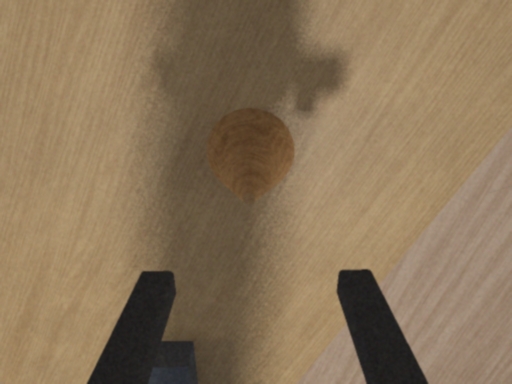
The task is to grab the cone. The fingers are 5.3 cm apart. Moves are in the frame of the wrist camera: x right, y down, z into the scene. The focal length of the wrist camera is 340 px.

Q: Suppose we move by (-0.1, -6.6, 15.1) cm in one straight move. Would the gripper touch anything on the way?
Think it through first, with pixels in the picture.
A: Path of the gripper's tip: (256, 281) to (255, 144)
Height above the table: 14.5 cm to -1.9 cm
After 12.3 cm, a finger hits the cone at (215, 165).
Answer: Yes.

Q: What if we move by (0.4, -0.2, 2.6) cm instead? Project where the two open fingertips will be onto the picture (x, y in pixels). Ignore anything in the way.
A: (201, 260) and (331, 259)

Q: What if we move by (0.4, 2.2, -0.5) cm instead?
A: (184, 356) and (353, 355)

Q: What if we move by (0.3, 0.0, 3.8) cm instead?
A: (202, 259) and (323, 258)

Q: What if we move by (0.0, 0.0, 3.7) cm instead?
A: (195, 259) and (316, 258)
